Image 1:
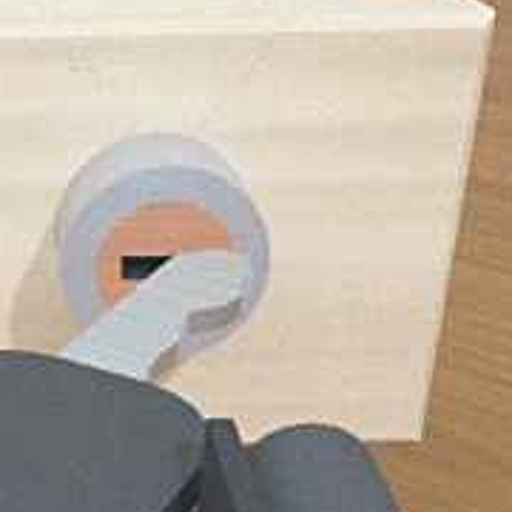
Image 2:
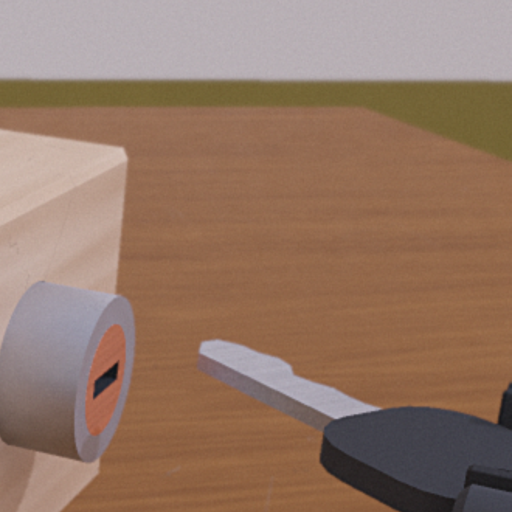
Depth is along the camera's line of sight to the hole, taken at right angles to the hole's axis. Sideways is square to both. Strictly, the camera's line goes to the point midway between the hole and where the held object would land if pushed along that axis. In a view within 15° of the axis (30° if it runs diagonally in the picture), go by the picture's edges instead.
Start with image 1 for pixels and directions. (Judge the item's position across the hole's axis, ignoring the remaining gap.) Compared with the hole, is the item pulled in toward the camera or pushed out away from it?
Pulled in
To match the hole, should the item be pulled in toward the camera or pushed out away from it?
Pushed out
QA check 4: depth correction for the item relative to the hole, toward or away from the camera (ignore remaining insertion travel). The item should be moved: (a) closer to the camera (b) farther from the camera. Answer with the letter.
b
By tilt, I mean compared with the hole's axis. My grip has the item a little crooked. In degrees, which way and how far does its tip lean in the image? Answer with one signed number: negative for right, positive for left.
-29.7°
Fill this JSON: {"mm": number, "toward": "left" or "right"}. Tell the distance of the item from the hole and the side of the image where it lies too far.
{"mm": 6.2, "toward": "right"}
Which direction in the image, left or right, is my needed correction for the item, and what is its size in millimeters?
Left, 6.2 mm
